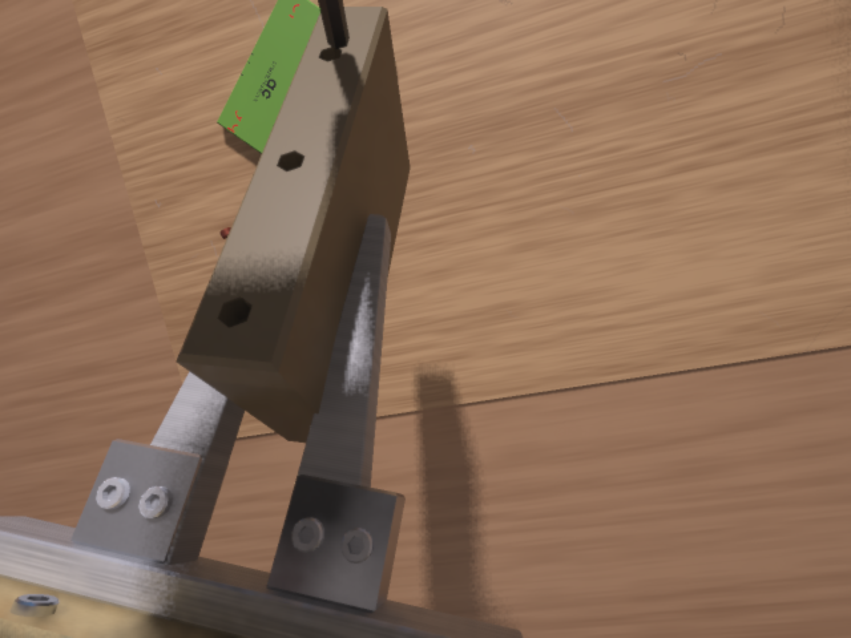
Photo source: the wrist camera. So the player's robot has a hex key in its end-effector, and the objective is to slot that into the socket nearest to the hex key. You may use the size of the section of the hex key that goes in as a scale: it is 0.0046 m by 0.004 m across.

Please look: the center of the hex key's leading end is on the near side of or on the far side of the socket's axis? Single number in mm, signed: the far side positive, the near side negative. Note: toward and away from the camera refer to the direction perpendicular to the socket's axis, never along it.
-1.1
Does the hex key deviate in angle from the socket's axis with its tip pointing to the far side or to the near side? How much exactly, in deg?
far side, 11°
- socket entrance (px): x=330, y=54
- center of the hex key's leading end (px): x=338, y=42
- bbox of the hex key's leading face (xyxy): [328, 34, 349, 50]
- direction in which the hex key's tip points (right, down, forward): [0.00, 0.31, 0.95]
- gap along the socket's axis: 2.6 mm
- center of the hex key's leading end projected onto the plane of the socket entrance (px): x=342, y=54
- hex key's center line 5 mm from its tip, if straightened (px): x=332, y=16
